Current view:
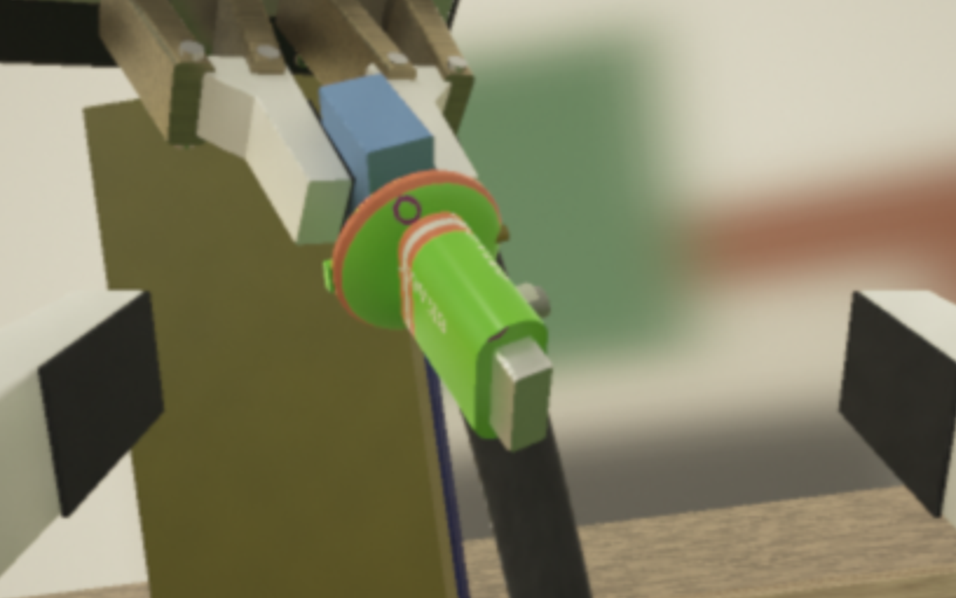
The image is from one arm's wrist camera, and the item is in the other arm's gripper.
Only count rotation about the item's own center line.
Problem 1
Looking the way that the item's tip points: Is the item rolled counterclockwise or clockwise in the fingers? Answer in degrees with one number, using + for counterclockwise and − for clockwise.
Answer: -16
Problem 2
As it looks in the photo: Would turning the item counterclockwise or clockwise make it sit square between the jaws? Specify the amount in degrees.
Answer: 16° clockwise
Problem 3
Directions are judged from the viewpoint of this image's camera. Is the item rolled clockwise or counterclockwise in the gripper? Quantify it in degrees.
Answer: 16° counterclockwise
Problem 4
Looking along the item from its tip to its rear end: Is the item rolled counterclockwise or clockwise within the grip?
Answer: Counterclockwise
